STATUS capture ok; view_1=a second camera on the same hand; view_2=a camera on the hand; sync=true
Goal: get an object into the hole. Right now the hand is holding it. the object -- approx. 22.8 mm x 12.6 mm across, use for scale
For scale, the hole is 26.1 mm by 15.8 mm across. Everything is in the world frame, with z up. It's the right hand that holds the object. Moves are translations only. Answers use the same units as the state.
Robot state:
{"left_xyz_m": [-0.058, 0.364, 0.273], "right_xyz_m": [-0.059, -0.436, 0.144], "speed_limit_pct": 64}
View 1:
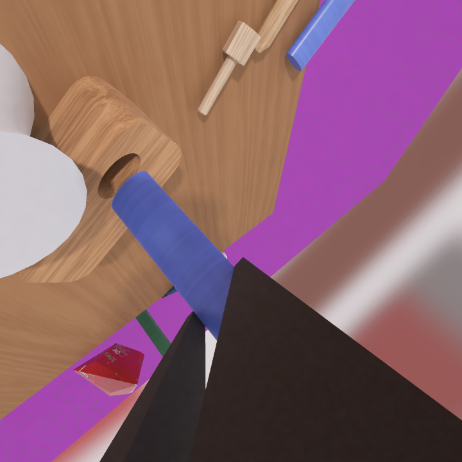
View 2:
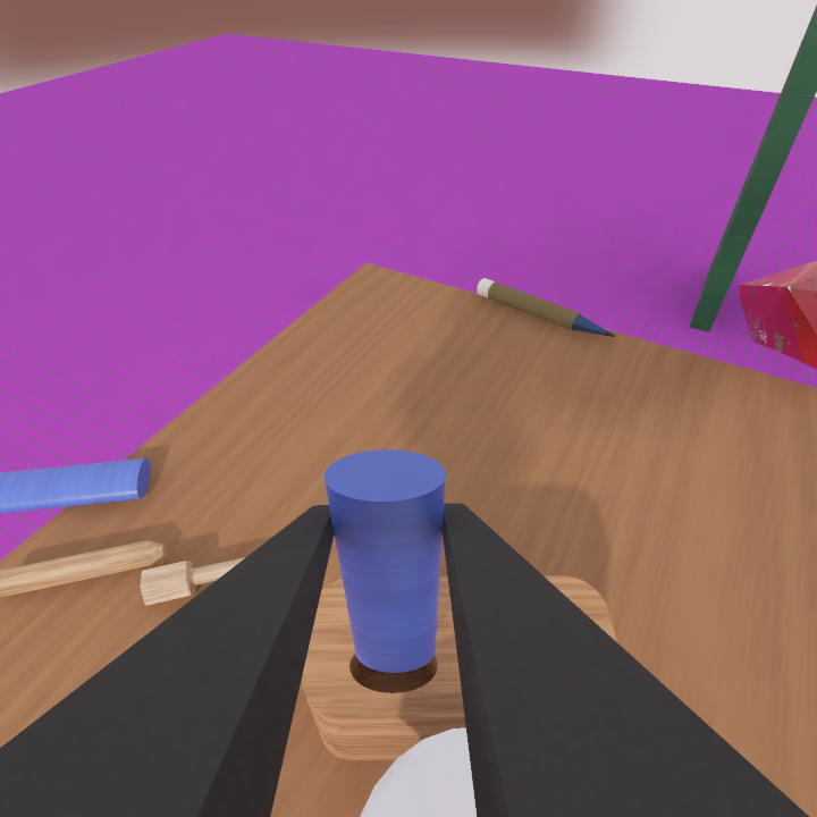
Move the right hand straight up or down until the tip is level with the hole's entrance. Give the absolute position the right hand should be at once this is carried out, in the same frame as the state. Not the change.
[-0.059, -0.436, 0.134]
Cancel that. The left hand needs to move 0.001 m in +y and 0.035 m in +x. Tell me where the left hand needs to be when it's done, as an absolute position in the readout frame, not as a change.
[-0.023, 0.365, 0.273]
